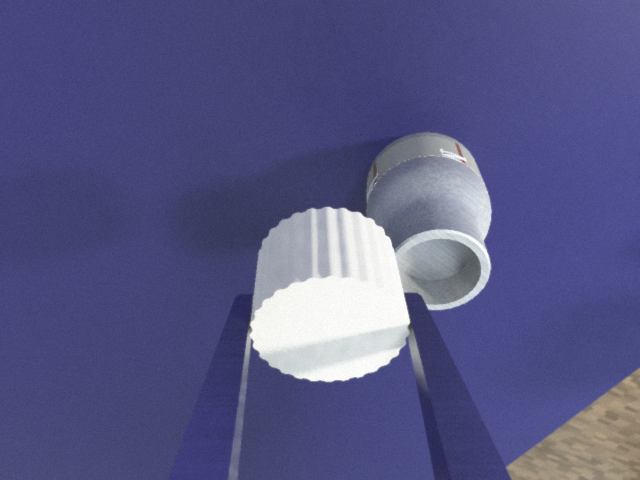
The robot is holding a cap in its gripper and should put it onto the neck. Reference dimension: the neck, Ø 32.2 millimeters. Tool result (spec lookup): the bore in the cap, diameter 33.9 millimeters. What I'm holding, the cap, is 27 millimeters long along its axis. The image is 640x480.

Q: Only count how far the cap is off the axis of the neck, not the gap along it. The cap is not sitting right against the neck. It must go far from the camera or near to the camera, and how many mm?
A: Far from the camera, by 12.3 mm.
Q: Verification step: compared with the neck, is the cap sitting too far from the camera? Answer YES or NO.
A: NO
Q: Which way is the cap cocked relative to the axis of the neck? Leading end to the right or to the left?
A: left
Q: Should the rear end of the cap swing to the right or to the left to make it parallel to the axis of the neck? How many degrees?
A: left, 6°
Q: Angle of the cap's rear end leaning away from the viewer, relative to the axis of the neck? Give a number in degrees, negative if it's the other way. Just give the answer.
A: +5
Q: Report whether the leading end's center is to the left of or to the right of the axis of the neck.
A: left
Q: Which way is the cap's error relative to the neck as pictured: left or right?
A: Left
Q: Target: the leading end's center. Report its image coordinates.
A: (326, 262)
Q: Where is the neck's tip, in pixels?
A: (437, 273)
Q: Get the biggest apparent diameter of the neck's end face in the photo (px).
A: 100 px
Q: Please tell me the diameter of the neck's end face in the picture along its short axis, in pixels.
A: 77 px
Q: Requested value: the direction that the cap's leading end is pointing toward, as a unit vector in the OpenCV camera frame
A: [-0.02, -0.63, 0.78]
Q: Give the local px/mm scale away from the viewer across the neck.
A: 2.5
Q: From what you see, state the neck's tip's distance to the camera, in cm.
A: 15.6 cm
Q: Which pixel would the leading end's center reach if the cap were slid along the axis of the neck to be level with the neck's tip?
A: (328, 244)
